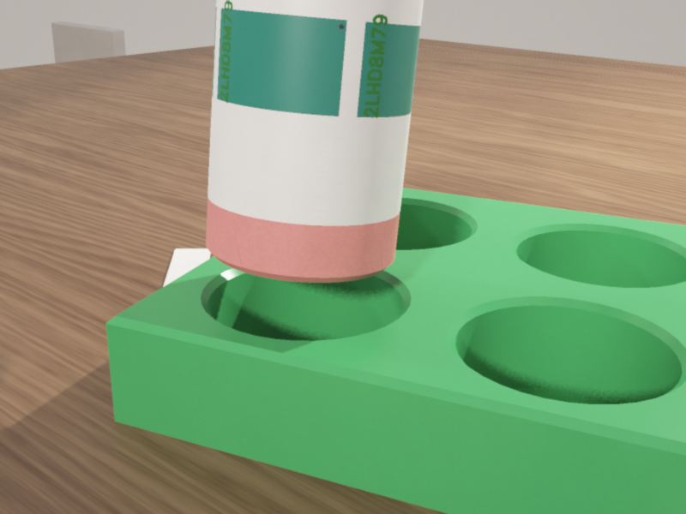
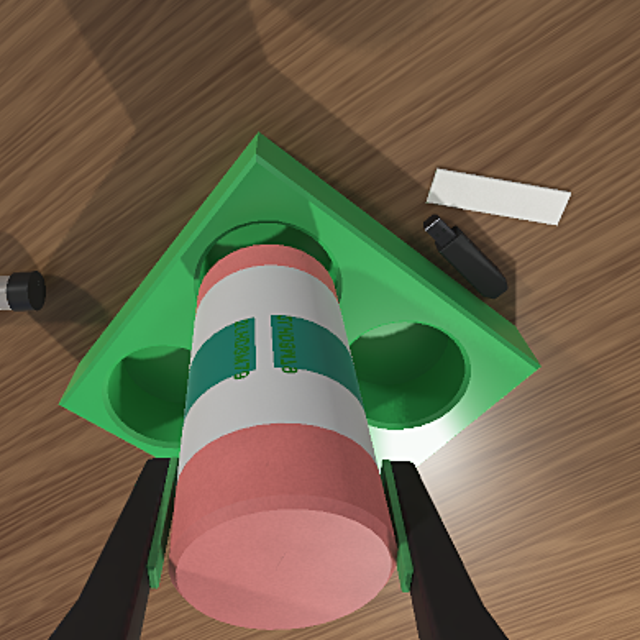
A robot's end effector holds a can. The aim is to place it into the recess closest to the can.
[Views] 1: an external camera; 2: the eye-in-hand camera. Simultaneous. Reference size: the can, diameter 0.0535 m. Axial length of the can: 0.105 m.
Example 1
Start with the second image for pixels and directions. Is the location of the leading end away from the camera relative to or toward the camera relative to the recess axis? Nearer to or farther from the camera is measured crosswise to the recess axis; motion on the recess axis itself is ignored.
toward
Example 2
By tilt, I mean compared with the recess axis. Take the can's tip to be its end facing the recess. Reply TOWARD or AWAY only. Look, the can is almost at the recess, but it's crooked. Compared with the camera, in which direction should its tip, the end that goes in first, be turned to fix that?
AWAY
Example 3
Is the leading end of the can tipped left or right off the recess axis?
left
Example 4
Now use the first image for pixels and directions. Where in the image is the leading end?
[300, 254]
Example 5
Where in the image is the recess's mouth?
[306, 293]
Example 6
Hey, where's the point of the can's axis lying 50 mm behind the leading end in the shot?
[314, 76]
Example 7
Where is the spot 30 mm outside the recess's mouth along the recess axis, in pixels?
[306, 194]
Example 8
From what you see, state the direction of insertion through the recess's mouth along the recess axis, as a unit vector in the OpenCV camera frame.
[-0.02, 0.93, 0.36]
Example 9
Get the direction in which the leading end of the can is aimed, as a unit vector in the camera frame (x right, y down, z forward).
[-0.09, 0.95, 0.28]
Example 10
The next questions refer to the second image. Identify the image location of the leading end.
[267, 300]
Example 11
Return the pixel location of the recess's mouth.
[267, 288]
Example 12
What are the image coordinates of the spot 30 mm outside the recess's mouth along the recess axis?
[266, 330]
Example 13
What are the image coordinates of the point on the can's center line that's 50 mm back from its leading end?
[273, 396]
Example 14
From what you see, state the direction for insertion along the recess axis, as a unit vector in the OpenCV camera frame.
[0.02, -0.44, 0.90]
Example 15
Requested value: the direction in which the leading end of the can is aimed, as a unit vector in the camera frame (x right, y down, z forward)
[-0.04, -0.52, 0.85]
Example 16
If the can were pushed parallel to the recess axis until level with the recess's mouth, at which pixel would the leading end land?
[267, 284]
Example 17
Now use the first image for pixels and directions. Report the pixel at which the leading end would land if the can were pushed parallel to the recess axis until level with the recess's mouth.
[300, 294]
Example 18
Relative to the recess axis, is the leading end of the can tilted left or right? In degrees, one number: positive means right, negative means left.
-4
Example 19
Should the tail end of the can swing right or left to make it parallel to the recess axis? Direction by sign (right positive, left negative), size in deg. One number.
-4
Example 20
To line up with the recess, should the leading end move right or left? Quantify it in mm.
right, 1.8 mm
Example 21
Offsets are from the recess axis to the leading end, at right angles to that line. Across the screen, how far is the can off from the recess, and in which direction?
1.8 mm to the left
